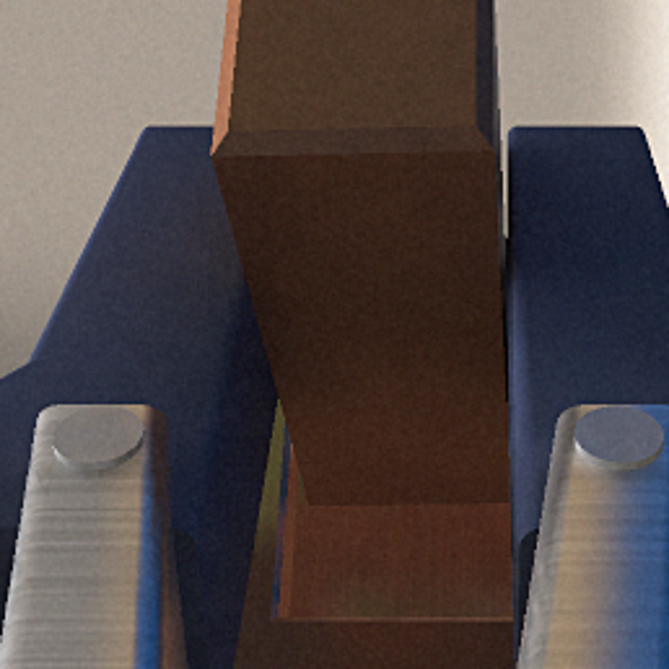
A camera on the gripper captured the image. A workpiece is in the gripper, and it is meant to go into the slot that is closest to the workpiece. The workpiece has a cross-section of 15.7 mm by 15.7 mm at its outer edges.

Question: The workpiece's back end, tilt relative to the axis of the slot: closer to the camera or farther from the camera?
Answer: Closer
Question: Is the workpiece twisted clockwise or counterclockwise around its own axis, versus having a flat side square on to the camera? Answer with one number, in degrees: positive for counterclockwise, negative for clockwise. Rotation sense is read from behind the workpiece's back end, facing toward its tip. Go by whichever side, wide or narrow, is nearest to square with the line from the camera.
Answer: -8.7
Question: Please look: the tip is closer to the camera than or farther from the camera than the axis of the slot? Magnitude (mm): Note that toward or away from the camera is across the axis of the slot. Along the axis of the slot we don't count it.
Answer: Farther, 3.6 mm
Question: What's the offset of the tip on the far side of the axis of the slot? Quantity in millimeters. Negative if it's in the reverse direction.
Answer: 3.6
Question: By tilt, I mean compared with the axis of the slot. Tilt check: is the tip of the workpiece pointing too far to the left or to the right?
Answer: right
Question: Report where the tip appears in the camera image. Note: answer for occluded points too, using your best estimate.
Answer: (413, 419)
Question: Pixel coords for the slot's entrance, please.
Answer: (410, 495)
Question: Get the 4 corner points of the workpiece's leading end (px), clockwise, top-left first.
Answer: (332, 346), (497, 343), (498, 496), (324, 499)
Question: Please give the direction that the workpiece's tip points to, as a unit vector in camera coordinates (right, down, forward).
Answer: [0.04, 0.57, 0.82]
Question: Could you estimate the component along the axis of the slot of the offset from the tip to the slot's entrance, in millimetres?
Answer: 6.2 mm
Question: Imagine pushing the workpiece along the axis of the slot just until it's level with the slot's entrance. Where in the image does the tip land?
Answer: (415, 455)
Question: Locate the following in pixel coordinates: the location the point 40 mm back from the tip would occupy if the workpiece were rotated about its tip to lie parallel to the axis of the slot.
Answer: (393, 106)
